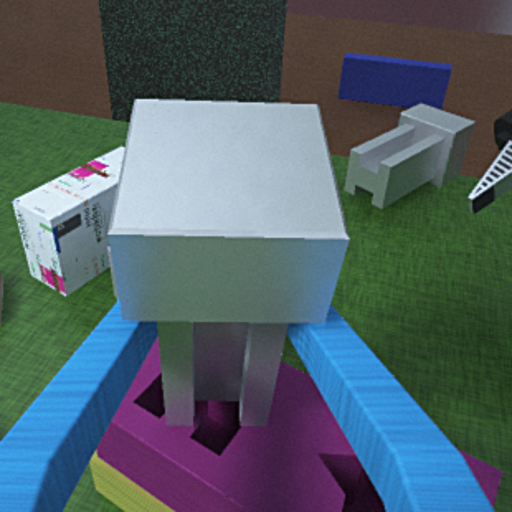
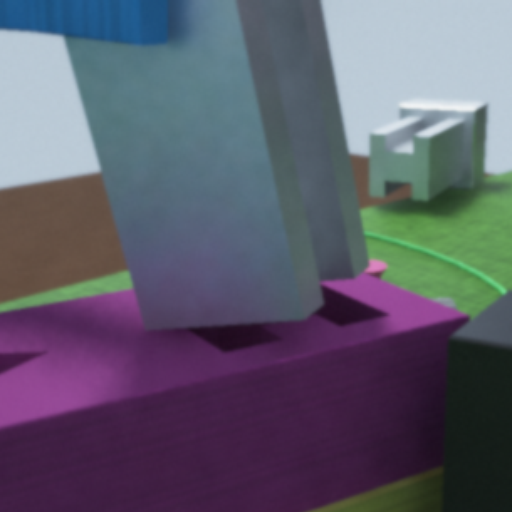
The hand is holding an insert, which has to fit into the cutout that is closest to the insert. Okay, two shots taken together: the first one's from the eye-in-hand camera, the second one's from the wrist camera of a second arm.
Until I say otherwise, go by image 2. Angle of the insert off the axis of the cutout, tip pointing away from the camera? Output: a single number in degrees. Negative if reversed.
-4

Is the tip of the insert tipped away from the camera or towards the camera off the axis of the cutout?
Towards

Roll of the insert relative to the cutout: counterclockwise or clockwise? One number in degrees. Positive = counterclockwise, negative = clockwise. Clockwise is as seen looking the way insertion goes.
35

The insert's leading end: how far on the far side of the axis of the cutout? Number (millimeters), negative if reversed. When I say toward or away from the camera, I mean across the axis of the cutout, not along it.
-5

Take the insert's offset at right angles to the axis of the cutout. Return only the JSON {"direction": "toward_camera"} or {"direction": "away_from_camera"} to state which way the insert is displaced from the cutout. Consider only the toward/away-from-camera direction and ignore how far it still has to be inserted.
{"direction": "toward_camera"}

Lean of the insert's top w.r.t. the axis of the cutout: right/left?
Left
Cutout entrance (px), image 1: (206, 390)
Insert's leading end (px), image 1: (216, 380)
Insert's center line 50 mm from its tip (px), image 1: (220, 306)
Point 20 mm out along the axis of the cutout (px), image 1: (205, 356)
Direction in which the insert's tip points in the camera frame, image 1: [-0.05, 0.69, 0.72]
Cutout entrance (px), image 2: (264, 307)
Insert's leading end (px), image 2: (262, 297)
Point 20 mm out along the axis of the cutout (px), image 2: (260, 221)
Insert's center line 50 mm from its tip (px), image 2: (208, 63)
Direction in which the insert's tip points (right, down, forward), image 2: [0.17, 0.92, 0.36]
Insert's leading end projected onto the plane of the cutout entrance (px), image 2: (263, 314)
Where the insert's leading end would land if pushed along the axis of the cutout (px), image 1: (216, 386)

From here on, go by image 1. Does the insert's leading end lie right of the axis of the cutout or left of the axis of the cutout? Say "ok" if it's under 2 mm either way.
Right

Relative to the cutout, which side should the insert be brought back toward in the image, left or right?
Left

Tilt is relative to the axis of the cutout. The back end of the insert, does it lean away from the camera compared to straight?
No

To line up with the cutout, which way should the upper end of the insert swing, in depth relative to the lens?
Away from the lens
